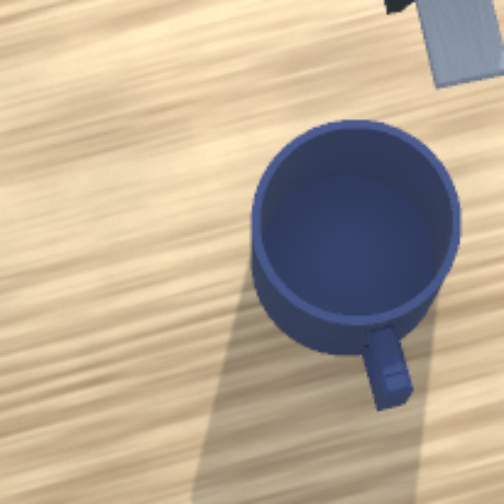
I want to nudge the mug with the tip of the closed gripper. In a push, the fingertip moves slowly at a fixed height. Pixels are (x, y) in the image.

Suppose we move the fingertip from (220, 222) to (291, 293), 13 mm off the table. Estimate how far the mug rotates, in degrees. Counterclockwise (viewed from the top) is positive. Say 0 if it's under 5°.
28
